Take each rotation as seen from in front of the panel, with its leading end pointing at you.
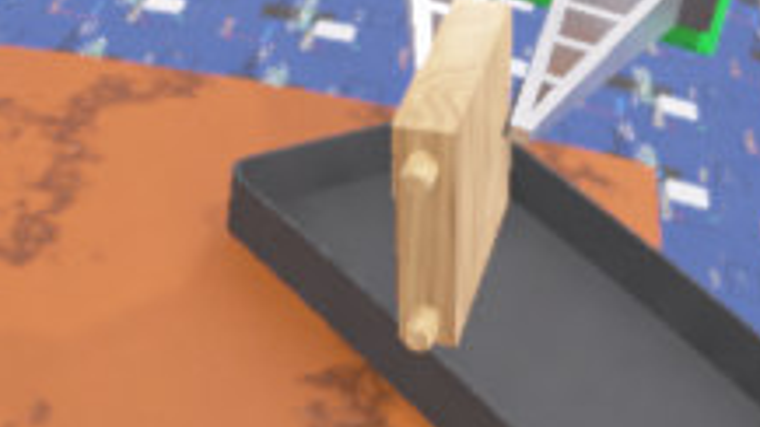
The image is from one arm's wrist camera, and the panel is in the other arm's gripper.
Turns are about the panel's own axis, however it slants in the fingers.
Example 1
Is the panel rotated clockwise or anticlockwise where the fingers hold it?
Anticlockwise
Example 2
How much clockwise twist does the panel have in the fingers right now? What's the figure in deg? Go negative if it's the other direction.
-9
